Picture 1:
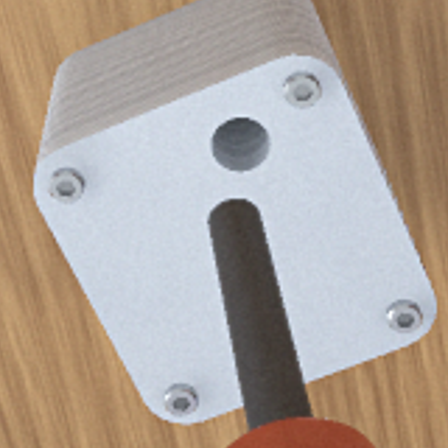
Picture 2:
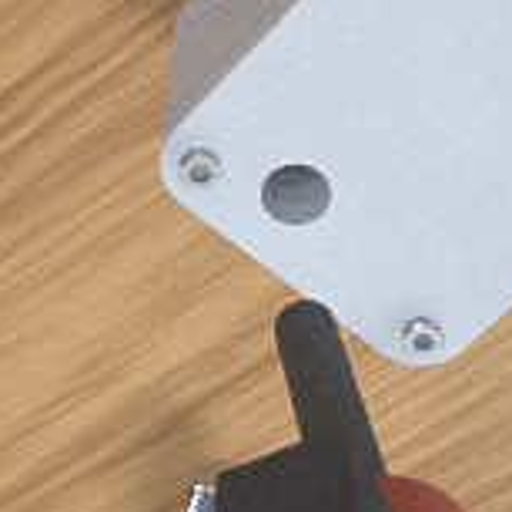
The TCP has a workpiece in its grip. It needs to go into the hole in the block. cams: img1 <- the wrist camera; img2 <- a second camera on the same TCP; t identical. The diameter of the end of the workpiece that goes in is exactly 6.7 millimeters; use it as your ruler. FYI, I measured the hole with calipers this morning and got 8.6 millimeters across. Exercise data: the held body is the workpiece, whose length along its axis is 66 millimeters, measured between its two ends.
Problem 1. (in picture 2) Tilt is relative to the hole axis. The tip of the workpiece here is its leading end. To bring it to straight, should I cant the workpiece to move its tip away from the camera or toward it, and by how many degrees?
Tip toward the camera, 8°
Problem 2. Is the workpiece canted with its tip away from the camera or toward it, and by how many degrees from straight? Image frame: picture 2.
Tip away from the camera, 8°
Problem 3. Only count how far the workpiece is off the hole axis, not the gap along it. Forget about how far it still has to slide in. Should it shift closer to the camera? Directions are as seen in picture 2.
Yes
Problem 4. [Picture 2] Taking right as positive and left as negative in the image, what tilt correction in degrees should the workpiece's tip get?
7°
